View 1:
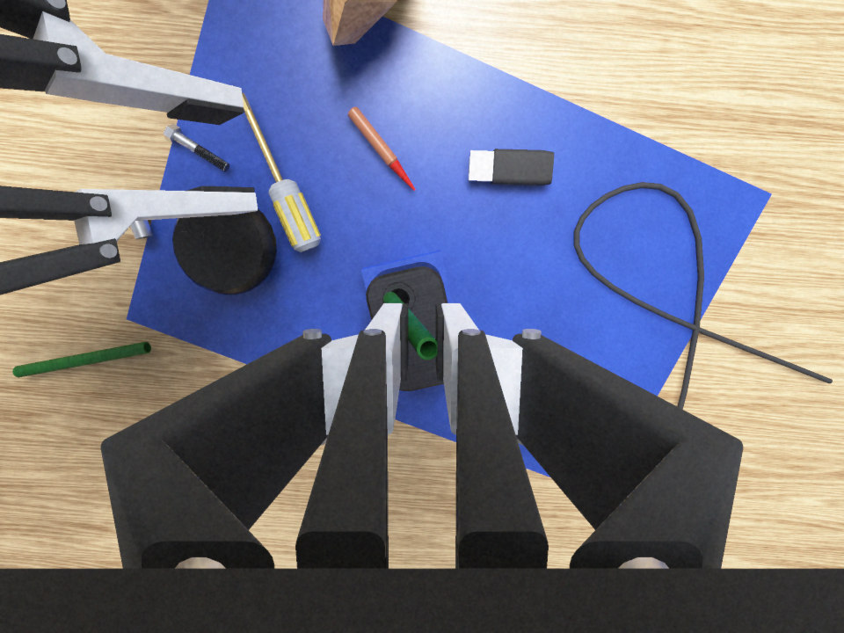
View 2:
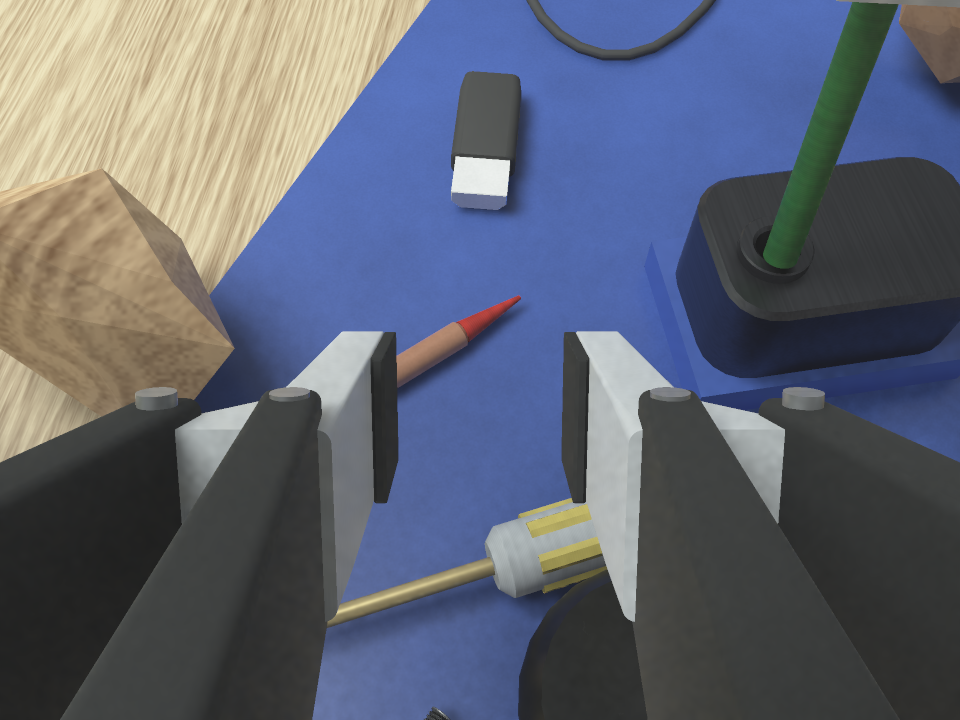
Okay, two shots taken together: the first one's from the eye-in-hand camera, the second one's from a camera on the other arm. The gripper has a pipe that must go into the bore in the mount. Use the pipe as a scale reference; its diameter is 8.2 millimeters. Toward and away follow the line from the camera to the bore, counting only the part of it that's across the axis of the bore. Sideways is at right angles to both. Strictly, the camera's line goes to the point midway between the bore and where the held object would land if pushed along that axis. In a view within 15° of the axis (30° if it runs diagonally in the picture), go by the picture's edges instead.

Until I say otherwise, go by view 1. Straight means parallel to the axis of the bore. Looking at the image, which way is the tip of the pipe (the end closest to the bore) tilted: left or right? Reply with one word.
left
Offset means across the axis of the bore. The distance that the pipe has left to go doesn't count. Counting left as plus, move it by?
-4 mm
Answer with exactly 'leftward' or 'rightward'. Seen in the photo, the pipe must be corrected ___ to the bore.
rightward
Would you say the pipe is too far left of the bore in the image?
Yes
